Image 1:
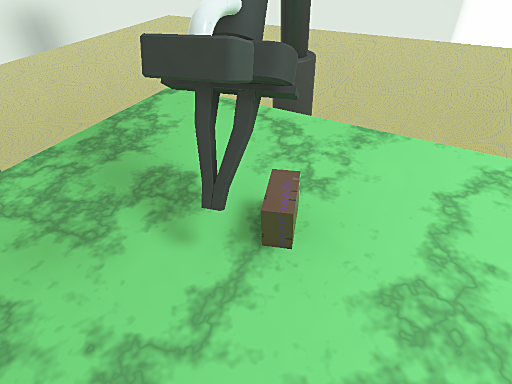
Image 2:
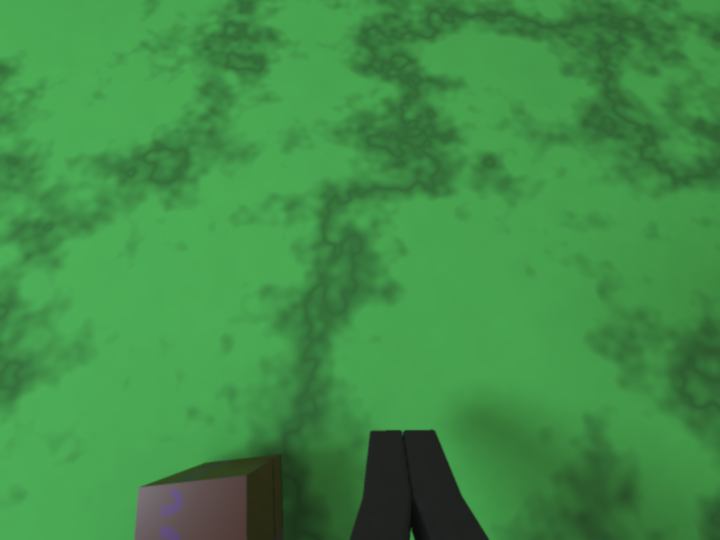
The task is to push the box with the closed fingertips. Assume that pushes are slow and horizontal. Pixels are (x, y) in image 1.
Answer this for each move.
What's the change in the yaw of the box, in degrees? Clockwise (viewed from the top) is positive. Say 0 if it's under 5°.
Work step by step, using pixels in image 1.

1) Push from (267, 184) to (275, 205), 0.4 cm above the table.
Center of mass: (281, 207)
The line of the push goes through the center of mass.
That leaves almost no lever to turn it.
Answer: 0
